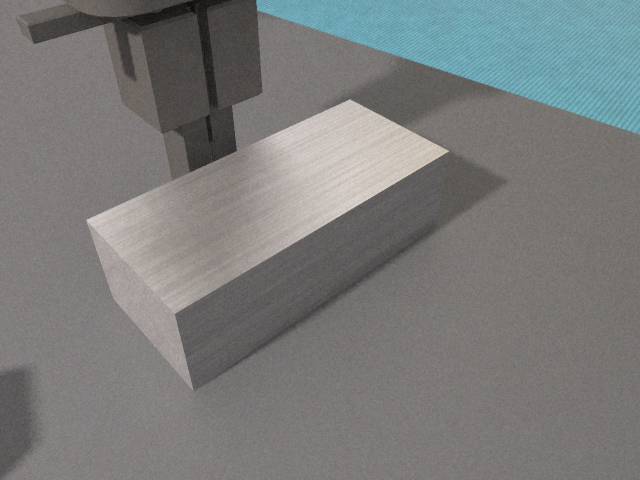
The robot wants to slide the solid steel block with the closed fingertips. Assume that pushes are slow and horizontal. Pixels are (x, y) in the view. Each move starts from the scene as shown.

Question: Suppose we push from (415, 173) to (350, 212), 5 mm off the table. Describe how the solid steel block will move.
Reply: It slides along with almost no turn.

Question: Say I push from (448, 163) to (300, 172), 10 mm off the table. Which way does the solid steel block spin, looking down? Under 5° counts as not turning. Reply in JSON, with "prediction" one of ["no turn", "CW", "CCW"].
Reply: {"prediction": "CCW"}

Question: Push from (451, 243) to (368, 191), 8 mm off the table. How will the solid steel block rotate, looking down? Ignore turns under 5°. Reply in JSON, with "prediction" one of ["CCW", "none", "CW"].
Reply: {"prediction": "CCW"}
